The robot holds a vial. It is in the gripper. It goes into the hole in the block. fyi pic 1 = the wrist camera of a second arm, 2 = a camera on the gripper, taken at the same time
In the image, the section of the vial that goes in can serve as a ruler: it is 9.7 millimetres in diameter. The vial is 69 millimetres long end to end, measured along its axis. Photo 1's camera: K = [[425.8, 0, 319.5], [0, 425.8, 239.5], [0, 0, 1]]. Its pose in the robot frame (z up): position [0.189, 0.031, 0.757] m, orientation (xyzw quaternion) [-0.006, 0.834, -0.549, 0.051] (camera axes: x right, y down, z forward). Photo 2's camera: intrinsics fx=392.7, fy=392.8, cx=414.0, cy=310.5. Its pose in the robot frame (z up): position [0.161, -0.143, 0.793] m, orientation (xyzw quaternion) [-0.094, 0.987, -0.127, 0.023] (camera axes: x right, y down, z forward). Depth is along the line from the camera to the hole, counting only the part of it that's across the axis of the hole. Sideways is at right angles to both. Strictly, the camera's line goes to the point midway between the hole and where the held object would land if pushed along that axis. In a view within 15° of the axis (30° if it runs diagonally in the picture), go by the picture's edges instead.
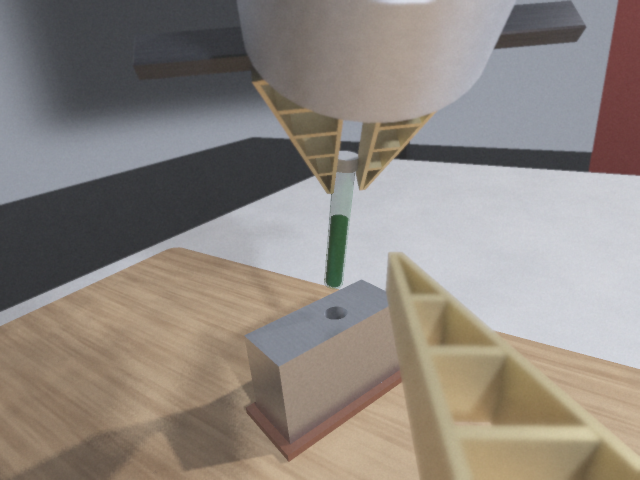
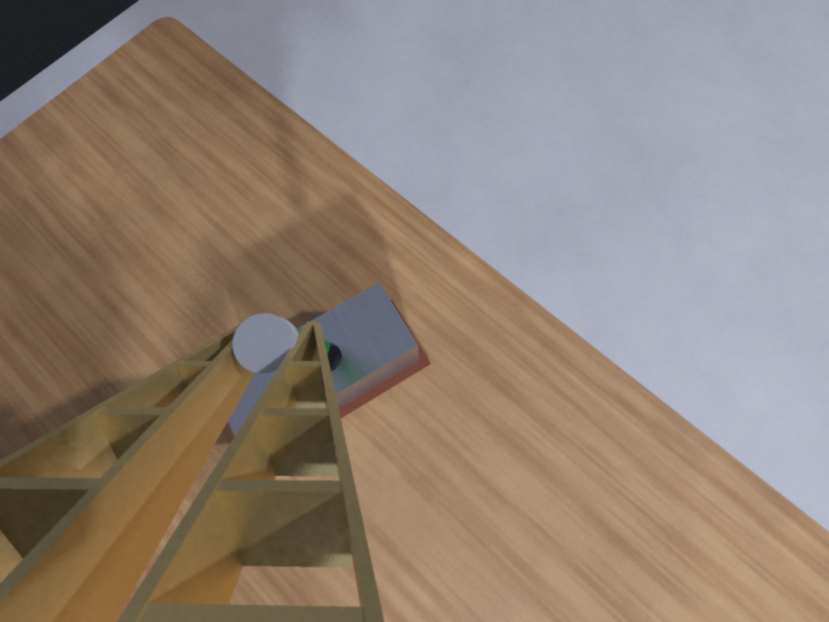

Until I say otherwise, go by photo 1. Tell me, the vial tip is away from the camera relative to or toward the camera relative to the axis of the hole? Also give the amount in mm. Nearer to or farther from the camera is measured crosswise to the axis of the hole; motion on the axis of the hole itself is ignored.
1.3 mm away
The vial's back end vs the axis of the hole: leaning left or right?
Right
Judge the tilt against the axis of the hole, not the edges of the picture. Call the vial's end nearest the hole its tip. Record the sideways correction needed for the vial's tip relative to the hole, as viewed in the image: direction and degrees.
Right, 8°
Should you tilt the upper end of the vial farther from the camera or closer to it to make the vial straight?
farther
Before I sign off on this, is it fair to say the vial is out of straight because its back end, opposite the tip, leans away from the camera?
No
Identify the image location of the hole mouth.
x=335, y=313
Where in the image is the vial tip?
x=333, y=284
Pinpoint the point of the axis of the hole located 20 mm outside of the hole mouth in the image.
x=333, y=279
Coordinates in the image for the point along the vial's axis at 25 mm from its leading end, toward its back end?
x=337, y=242
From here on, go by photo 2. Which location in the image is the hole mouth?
x=326, y=357
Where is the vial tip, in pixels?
x=316, y=347
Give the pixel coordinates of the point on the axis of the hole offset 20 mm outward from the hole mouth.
x=313, y=349
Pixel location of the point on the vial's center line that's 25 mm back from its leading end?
x=304, y=346
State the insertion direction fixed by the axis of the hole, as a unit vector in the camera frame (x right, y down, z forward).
[0.02, 0.25, 0.97]
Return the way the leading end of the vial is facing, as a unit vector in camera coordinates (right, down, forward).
[-0.10, 0.10, 0.99]
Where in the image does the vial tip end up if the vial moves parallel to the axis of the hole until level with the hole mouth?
x=327, y=354
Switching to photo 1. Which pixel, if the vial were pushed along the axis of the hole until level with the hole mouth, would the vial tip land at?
x=335, y=311
